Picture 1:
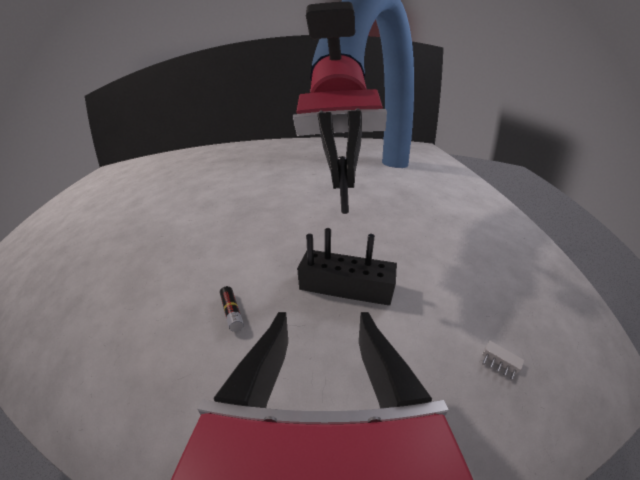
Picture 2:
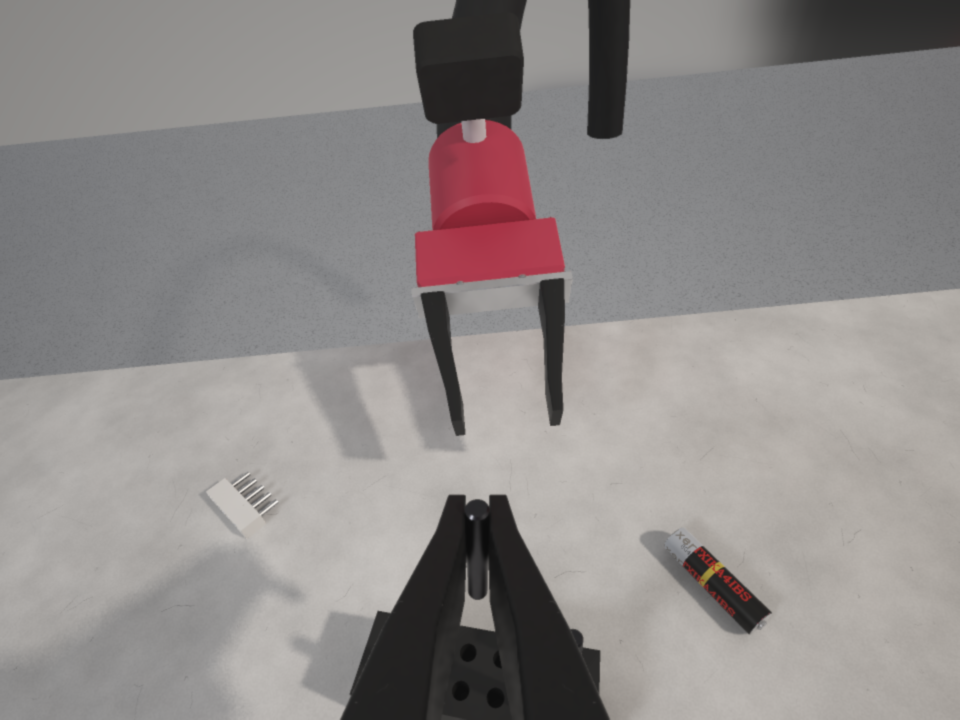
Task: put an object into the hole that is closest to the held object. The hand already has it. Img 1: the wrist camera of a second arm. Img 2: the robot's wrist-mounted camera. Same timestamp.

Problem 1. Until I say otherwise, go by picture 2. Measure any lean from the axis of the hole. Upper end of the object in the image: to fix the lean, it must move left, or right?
left
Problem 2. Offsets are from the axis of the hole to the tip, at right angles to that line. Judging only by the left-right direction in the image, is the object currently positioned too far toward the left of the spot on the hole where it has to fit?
Yes
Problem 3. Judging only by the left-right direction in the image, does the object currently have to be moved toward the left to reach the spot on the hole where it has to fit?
No
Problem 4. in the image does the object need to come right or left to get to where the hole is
right
